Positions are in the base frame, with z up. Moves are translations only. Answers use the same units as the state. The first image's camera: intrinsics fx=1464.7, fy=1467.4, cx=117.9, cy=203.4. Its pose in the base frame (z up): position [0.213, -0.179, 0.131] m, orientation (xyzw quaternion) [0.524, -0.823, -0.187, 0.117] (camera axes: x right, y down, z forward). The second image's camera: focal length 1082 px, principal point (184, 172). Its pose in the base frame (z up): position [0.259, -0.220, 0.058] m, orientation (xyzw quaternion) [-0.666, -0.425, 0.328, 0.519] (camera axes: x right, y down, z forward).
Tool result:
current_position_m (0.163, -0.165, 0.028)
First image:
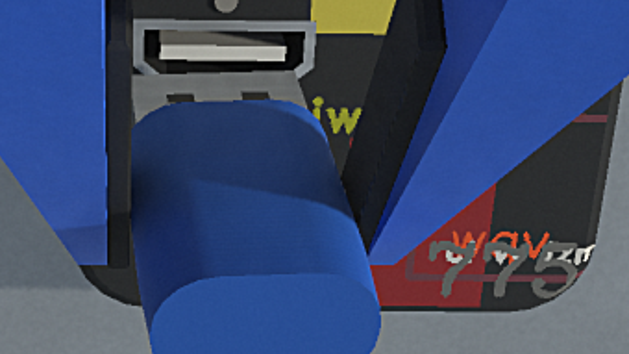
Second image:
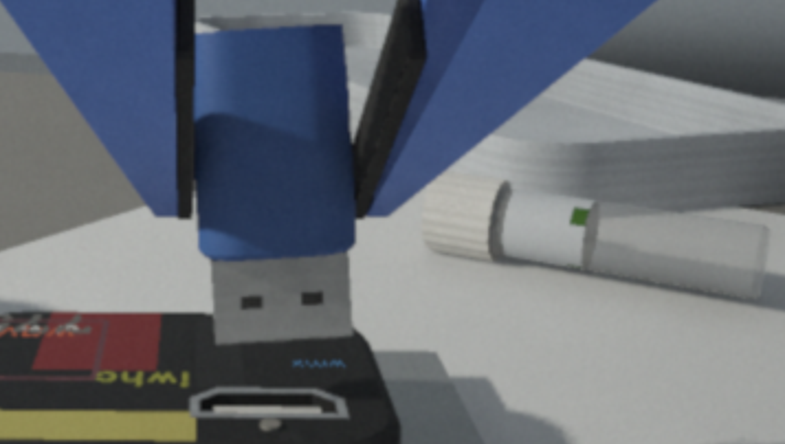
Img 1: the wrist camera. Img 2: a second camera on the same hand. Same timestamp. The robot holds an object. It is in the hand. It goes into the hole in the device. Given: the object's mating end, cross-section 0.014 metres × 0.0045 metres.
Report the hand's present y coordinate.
-0.165
